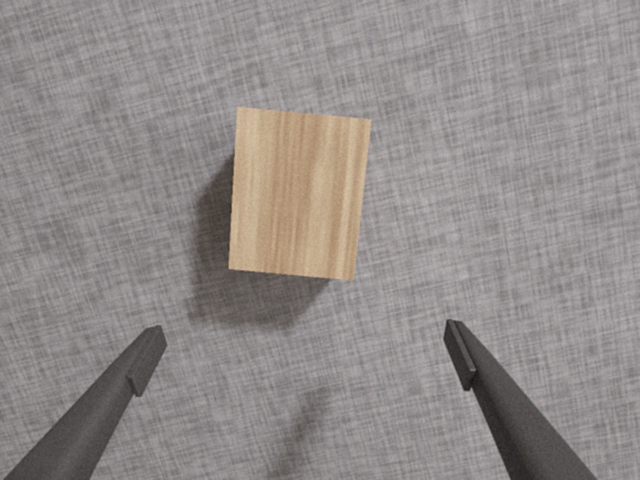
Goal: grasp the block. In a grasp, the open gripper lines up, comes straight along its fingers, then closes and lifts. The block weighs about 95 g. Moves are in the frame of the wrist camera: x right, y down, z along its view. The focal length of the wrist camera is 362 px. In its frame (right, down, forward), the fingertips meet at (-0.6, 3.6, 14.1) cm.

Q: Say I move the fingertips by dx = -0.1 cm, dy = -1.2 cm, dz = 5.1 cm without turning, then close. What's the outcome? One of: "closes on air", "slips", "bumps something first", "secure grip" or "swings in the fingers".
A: closes on air

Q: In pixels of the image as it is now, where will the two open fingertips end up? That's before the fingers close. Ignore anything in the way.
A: (203, 287) and (408, 282)
